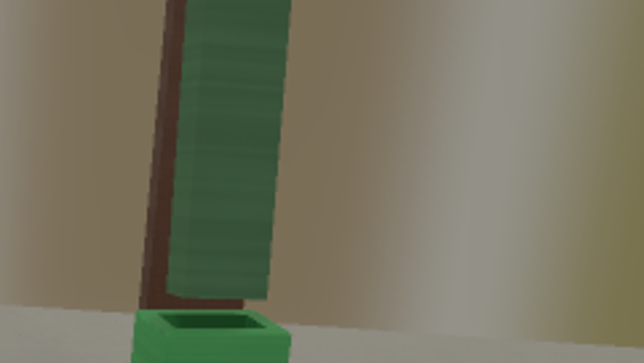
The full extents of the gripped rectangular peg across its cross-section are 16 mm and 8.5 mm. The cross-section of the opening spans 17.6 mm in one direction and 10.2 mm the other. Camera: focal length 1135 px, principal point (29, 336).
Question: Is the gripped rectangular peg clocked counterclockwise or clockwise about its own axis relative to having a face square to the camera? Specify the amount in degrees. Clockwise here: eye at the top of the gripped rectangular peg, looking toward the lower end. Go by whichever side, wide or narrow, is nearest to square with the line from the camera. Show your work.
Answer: Across its lower end, its midline runs from (175, 295) to (256, 297)
Square to the camera, that would run from (172, 293) to (261, 299)
So it's rolled about 24° counterclockwise
Answer: 24° counterclockwise
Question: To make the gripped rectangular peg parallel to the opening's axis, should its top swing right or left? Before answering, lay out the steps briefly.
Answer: Lower end at (216, 296)
50 mm back along its center line: (237, 13)
If it were straight, that would be at (247, 10)
The difference has a component of 9.7 px left
At about 5.88 px/mm, that's 9.7 / 5.88 = 1.6 mm
Its top leans asin(1.6 / 50) = 2° that way, so its lower end points right
Answer: right
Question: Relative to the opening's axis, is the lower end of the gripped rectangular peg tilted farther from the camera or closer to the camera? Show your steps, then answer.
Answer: If it were straight, the gripped rectangular peg would be seen about 77° from end-on
It's seen about 85° from end-on
Its top leans 85 - 77 = 8° farther from the camera, so its lower end points closer to the camera
Answer: closer
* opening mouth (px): (212, 321)
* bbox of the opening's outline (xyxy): [157, 314, 268, 328]
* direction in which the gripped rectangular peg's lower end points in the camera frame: [-0.05, 0.99, 0.13]
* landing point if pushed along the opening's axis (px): (213, 321)
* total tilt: 8°
